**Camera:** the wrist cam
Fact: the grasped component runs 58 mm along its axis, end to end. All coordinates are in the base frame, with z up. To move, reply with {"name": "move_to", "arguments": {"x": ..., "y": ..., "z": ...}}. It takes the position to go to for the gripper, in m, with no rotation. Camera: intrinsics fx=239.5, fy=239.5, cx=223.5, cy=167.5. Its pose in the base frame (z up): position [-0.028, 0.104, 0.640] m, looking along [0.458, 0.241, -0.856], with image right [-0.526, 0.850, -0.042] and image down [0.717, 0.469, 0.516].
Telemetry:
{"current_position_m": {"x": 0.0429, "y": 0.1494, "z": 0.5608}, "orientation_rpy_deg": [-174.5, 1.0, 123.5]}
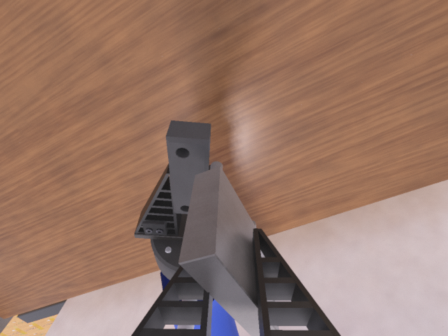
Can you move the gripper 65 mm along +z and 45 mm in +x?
{"name": "move_to", "arguments": {"x": 0.0879, "y": 0.1494, "z": 0.6258}}

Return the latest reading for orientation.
[-174.5, 1.0, 123.5]

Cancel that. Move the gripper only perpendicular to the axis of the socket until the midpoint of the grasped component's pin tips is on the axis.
{"name": "move_to", "arguments": {"x": 0.0560, "y": 0.1229, "z": 0.5619}}
